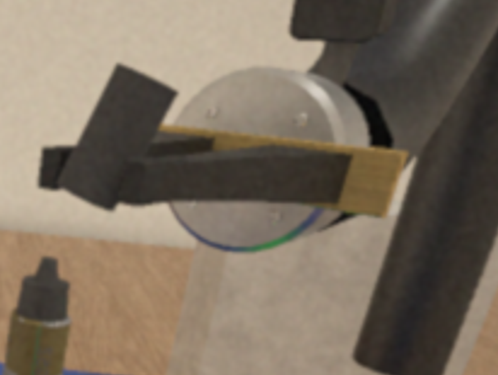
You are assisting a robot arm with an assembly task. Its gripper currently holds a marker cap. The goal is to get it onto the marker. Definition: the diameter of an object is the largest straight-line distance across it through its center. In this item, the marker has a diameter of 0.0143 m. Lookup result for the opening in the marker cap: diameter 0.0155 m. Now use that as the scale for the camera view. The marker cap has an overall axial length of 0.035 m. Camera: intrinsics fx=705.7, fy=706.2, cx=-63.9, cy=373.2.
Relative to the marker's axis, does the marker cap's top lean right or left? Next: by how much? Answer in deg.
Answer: right, 19.0 deg

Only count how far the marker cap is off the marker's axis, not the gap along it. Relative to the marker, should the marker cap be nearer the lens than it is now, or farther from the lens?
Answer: Nearer

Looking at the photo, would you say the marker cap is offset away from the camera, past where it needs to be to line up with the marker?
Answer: Yes

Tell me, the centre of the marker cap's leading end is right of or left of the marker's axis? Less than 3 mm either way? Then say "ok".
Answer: right

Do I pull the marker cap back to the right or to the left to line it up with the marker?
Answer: left

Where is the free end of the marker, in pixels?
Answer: (49, 258)

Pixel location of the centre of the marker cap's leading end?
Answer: (85, 197)

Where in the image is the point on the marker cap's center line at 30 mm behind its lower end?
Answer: (138, 95)

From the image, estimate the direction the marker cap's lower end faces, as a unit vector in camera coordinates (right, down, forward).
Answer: [-0.40, 0.83, 0.40]

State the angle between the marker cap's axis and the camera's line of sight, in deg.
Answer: 84.0 deg

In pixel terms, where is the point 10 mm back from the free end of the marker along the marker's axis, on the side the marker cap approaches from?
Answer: (54, 221)

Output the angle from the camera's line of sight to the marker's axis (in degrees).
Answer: 77.4 deg

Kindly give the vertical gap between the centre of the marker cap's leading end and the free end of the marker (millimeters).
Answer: 13.7 mm

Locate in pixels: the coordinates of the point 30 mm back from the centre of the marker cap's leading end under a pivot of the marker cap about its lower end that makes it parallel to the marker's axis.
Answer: (103, 85)

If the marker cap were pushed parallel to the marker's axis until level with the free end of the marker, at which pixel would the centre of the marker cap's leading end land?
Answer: (77, 245)

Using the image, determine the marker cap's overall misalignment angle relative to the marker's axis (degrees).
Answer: 19.0 deg
